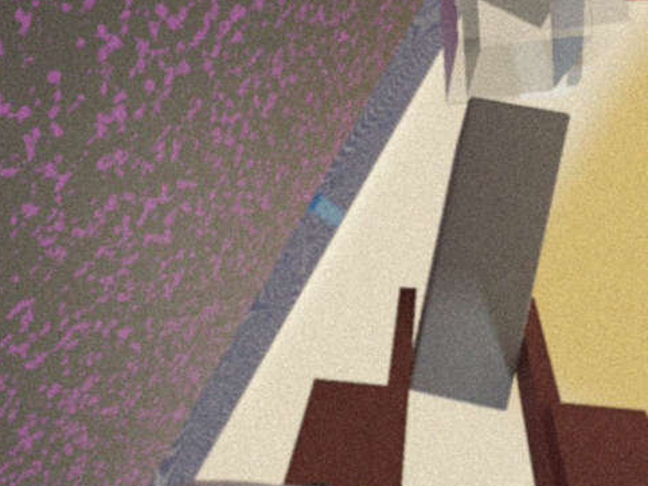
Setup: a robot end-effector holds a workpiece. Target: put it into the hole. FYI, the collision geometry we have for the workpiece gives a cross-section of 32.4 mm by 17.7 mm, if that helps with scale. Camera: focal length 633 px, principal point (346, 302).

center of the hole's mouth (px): (521, 71)
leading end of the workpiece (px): (506, 129)
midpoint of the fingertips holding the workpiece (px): (463, 309)
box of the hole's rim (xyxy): [465, 34, 595, 99]
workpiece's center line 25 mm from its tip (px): (480, 253)
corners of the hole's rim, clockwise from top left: (481, 46), (595, 34), (552, 91), (465, 99)
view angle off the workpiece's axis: 74°
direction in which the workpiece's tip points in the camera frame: [0.20, -0.98, -0.02]
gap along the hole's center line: 11 mm
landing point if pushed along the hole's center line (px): (503, 73)
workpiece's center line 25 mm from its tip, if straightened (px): (513, 256)

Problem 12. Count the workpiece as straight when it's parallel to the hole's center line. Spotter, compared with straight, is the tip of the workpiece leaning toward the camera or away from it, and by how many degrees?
Away from the camera, 5°

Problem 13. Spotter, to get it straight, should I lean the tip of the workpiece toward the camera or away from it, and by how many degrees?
Toward the camera, 5°

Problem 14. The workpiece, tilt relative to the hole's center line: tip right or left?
right

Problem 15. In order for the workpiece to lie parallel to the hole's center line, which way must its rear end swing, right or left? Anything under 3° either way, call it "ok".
right

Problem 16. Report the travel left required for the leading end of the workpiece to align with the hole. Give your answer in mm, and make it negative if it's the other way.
-3

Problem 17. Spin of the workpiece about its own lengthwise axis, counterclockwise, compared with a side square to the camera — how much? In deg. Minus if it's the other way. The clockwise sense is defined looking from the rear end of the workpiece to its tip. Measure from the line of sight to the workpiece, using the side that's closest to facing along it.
-5
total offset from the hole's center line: 3 mm
